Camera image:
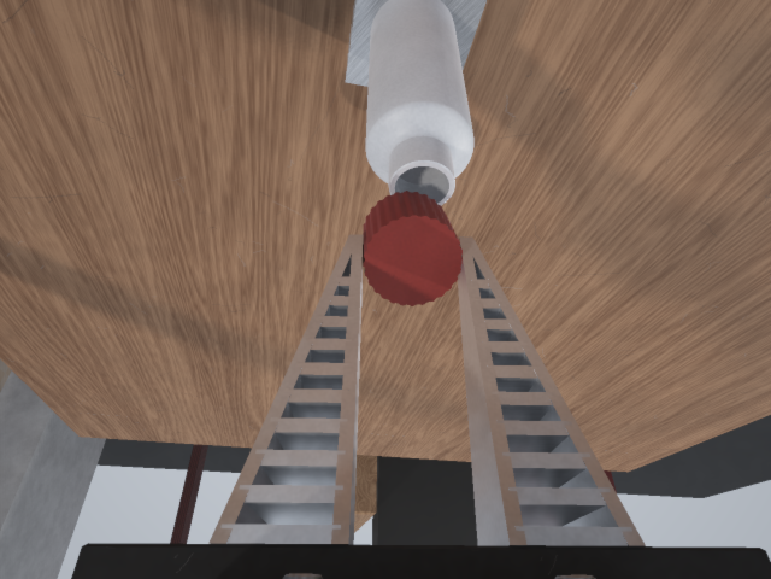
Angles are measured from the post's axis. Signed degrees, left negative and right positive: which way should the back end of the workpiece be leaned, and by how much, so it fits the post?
-5°
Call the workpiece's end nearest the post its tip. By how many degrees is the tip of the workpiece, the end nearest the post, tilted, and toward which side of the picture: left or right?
5° to the left
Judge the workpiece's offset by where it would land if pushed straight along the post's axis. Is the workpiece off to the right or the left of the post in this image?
The left
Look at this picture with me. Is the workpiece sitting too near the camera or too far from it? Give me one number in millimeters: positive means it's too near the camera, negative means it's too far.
-11.2 mm
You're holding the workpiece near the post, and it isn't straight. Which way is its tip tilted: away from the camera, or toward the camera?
away
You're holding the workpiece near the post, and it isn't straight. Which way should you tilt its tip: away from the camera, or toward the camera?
toward
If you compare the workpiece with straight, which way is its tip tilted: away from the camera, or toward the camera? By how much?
Away from the camera, 26 degrees
